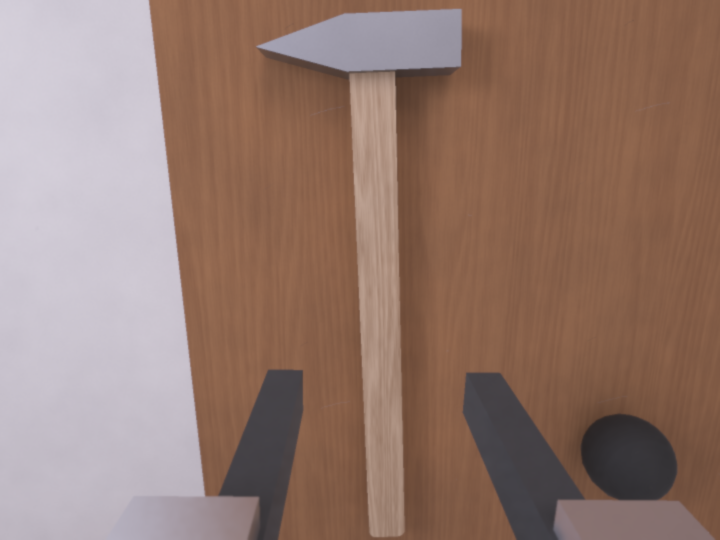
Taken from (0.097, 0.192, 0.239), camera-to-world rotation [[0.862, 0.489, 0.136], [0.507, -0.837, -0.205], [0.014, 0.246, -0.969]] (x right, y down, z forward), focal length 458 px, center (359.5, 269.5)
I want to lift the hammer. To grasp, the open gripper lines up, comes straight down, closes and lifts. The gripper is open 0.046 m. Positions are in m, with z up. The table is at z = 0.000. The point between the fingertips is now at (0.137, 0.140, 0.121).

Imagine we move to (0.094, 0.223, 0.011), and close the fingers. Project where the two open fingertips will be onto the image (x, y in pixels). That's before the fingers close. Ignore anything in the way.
(332, 92) and (430, 94)

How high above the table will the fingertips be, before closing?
0.011 m

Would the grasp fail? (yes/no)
no

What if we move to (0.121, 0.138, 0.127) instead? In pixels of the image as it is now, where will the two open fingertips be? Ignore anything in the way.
(243, 377) and (414, 379)

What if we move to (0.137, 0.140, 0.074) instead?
(316, 329) and (435, 330)
